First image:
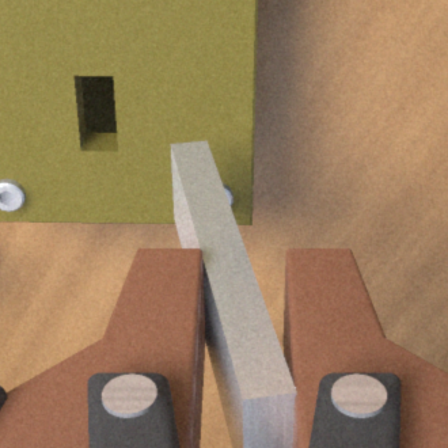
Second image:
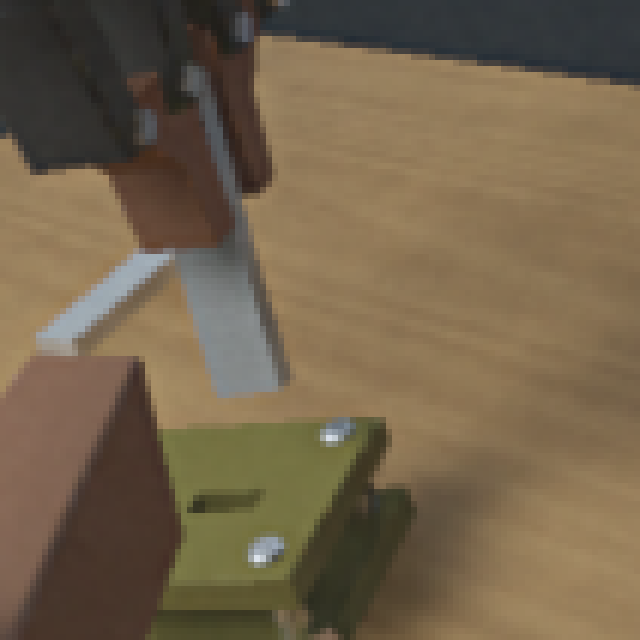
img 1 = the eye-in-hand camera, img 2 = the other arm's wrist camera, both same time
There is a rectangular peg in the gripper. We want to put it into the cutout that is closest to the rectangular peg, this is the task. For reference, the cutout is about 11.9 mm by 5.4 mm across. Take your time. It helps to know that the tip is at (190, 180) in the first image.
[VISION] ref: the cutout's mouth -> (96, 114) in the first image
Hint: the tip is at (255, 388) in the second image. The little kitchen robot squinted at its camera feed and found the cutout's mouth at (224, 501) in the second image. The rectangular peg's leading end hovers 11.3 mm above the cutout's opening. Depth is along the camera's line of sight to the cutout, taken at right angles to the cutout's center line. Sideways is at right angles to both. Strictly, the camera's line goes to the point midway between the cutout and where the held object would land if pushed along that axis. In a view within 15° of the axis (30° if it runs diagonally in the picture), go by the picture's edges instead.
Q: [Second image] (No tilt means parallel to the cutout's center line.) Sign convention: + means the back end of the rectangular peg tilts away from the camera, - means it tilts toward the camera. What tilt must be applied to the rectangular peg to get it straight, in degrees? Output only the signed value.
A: -11

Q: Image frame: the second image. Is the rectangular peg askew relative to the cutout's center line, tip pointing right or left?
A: Left

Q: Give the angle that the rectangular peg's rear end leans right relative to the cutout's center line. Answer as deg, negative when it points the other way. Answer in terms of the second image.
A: 3

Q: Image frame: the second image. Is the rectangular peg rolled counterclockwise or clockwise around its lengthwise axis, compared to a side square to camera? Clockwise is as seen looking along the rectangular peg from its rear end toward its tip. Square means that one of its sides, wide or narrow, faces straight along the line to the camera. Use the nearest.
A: Clockwise

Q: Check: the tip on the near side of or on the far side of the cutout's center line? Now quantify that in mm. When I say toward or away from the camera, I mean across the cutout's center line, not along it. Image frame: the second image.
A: 9 mm to the far side
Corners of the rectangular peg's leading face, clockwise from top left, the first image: (170, 144), (206, 140), (209, 214), (174, 218)
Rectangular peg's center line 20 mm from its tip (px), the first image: (215, 262)
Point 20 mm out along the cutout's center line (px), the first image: (76, 191)
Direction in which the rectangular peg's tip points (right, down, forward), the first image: [-0.19, -0.51, 0.84]
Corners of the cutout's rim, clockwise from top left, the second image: (198, 492), (265, 489), (252, 510), (184, 513)
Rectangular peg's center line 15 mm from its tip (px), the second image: (227, 297)
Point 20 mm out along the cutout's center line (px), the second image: (181, 390)
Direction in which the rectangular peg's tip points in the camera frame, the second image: [0.20, 0.93, 0.29]
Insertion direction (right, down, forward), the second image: [0.18, 0.86, 0.48]
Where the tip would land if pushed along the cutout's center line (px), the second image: (277, 449)
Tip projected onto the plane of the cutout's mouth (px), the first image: (194, 138)

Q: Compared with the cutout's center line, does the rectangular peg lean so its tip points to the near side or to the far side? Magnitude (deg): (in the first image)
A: 5° to the far side

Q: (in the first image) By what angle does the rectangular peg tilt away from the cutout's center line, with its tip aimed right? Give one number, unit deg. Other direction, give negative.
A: -10

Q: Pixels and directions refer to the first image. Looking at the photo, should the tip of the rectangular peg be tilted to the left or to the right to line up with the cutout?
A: To the right.

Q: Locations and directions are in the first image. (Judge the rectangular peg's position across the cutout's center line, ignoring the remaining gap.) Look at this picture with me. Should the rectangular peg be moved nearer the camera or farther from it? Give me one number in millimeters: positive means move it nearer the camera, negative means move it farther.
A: +1 mm
